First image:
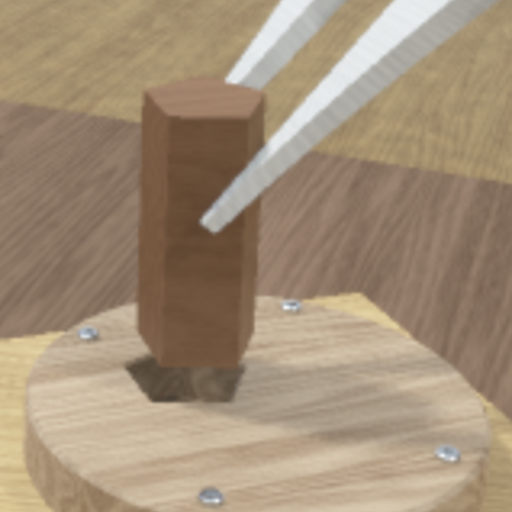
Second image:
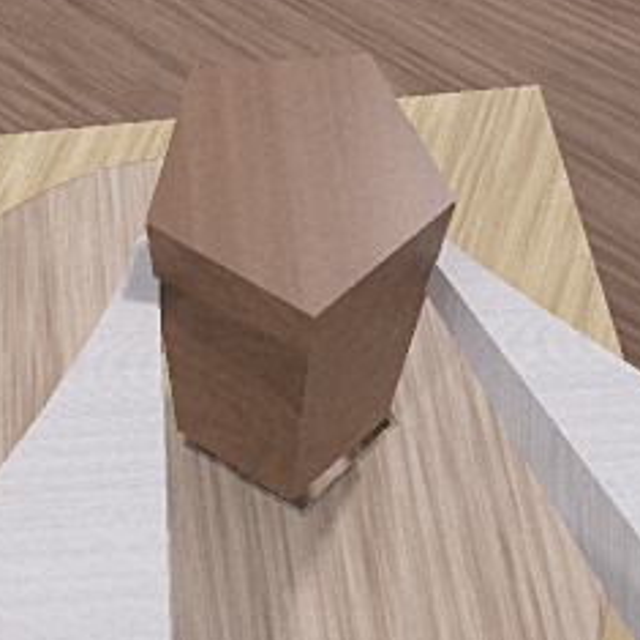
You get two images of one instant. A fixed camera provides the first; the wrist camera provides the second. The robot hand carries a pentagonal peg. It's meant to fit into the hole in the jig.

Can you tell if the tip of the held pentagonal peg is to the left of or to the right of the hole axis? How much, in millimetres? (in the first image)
right, 2 mm
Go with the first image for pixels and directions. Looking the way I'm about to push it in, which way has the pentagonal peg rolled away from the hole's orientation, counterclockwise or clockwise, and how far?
Clockwise, 2°.
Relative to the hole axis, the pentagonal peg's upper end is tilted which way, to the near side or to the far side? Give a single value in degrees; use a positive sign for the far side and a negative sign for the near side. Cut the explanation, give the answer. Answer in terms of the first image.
-3
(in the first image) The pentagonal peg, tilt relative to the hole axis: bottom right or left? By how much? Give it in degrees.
right, 1°
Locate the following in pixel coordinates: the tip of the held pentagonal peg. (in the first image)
[196, 340]
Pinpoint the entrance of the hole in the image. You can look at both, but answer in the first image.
[185, 374]
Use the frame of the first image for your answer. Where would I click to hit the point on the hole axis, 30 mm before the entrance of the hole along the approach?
[192, 265]
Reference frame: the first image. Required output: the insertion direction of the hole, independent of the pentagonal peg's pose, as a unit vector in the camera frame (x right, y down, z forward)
[-0.05, 0.98, 0.21]
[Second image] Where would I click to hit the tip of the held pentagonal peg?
[278, 390]
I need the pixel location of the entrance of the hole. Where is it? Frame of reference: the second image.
[285, 399]
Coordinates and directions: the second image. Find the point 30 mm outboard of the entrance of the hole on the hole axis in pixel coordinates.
[301, 333]
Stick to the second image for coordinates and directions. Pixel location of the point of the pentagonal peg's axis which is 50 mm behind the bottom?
[289, 237]
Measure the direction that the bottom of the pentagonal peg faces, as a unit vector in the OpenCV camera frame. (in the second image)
[0.07, 0.56, 0.83]
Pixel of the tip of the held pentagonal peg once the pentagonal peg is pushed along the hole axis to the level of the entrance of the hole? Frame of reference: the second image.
[274, 409]
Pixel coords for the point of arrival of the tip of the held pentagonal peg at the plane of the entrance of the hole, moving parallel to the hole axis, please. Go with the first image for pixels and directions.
[194, 377]
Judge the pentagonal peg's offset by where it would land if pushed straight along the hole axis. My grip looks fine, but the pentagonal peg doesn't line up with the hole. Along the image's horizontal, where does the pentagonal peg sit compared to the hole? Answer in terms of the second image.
To the left of it.
